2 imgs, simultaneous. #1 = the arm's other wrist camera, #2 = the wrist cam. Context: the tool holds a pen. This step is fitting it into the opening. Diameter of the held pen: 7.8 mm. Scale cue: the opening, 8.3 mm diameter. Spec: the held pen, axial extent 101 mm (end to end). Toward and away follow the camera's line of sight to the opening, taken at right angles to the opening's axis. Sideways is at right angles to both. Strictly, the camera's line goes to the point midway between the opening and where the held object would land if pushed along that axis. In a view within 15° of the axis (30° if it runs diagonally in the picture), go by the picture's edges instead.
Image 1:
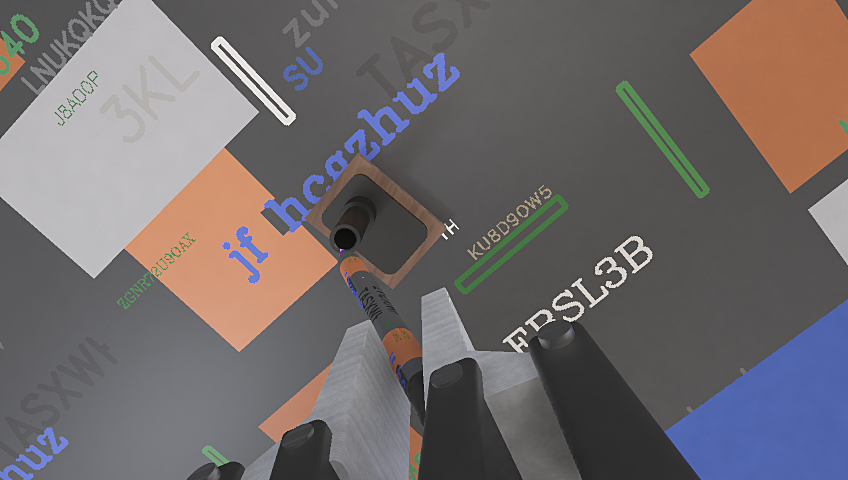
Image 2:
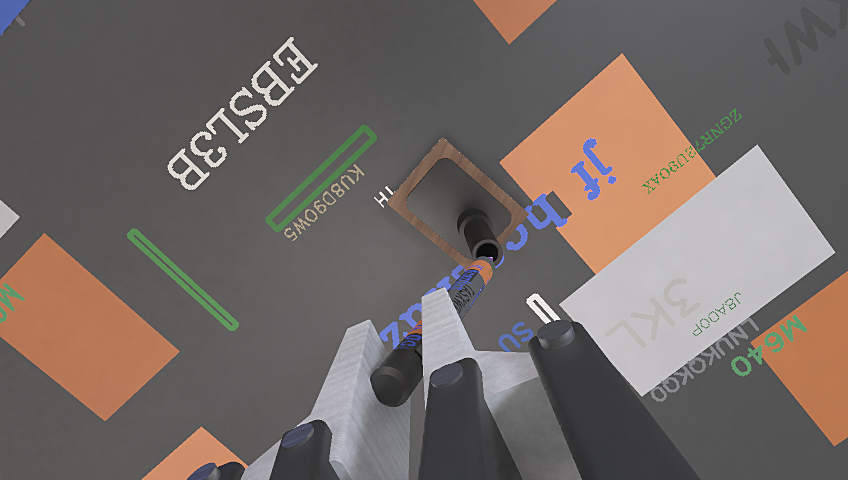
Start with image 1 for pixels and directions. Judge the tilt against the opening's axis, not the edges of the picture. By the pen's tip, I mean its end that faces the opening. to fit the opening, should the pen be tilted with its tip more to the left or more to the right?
right
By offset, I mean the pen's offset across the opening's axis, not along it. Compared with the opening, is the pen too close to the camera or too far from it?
Too far
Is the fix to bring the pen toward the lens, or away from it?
Toward the lens, 1.2 mm.
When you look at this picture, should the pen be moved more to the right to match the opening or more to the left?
left
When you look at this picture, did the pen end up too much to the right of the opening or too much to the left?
right
